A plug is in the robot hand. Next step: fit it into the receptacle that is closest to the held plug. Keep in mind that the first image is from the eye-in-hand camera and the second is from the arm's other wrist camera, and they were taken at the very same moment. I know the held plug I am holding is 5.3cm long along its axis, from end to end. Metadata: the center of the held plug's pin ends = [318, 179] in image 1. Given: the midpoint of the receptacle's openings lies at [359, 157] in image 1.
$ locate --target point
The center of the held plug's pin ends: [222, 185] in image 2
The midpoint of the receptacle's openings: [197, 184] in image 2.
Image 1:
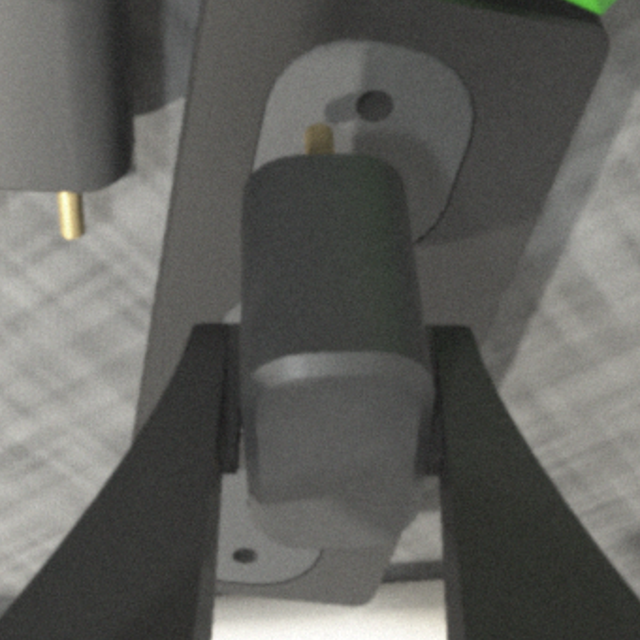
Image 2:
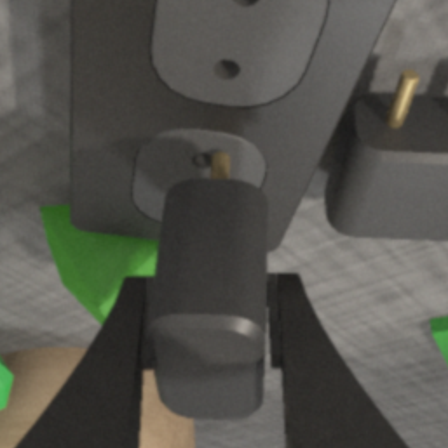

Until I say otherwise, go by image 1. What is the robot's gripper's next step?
Swing the plug's back end 6° to the near side, pivoting on its tip. Twist it 12° clockwise, as seen from its back end. Shift the plug 0.007 m right and 0.002 m to the near side. Then guide it straight in.
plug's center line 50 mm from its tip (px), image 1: [335, 448]
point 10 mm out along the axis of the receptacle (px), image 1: [362, 195]
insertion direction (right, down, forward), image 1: [-0.03, -0.65, 0.76]
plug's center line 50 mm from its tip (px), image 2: [208, 364]
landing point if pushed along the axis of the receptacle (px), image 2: [222, 177]
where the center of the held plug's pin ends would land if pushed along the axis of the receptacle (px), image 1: [318, 171]

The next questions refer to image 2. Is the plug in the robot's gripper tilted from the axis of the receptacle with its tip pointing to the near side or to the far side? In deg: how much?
far side, 6°

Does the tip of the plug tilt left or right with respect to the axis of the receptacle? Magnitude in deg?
right, 2°
